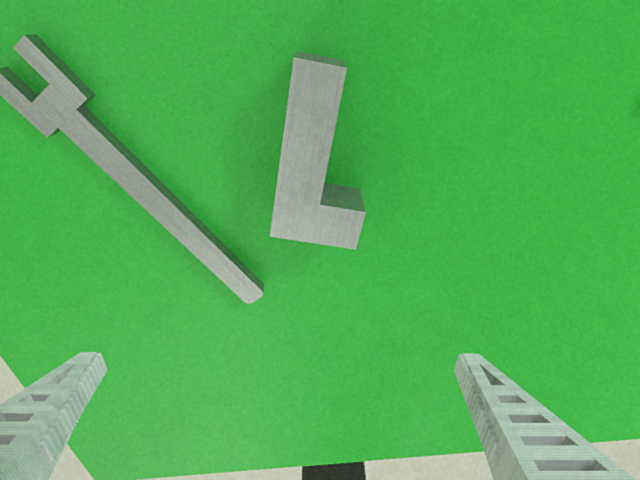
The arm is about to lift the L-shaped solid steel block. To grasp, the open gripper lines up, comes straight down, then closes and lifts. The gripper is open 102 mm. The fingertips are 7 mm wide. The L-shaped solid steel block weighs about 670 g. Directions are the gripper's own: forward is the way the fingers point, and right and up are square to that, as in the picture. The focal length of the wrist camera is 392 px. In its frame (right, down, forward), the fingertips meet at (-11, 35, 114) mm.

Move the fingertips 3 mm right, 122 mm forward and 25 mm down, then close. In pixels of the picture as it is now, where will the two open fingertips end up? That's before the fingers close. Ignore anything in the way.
(217, 232) and (390, 234)

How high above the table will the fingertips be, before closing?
14 mm

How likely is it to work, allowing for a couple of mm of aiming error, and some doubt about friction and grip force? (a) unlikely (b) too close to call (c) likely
a

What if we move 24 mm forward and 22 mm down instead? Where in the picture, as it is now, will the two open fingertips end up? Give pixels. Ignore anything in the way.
(150, 352) and (425, 353)

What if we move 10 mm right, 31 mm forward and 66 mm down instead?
(199, 412) and (428, 413)
